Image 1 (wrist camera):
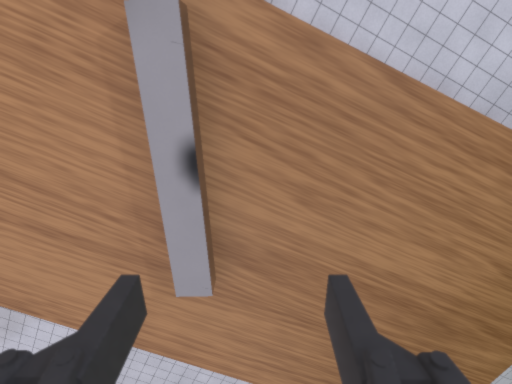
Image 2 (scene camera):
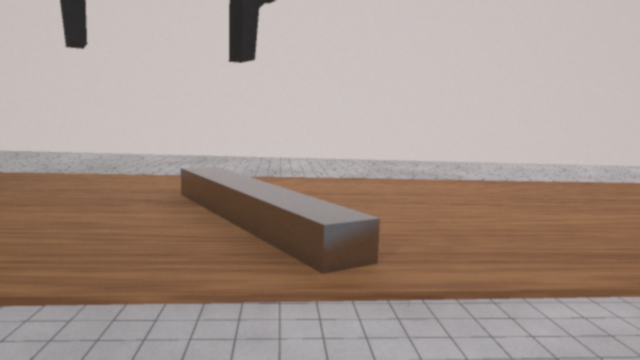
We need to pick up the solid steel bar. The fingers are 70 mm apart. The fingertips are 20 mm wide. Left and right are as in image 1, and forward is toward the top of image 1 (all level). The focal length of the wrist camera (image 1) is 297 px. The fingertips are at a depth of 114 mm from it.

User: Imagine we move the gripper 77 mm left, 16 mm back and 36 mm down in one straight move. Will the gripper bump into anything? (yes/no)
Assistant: no

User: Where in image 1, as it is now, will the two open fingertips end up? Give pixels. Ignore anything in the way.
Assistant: (26, 269) and (160, 269)

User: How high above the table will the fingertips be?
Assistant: 44 mm

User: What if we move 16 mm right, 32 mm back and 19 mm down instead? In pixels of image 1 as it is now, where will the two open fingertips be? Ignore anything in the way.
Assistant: (200, 319) and (345, 319)
